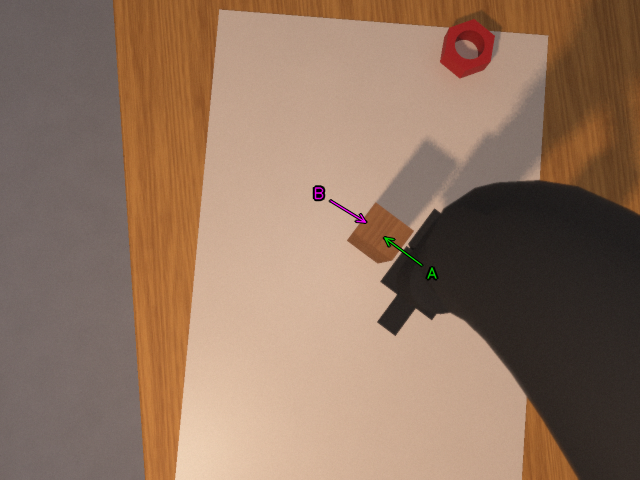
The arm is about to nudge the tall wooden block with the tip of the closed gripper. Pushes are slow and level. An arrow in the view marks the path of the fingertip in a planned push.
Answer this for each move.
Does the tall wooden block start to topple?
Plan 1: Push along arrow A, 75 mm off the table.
Yes.
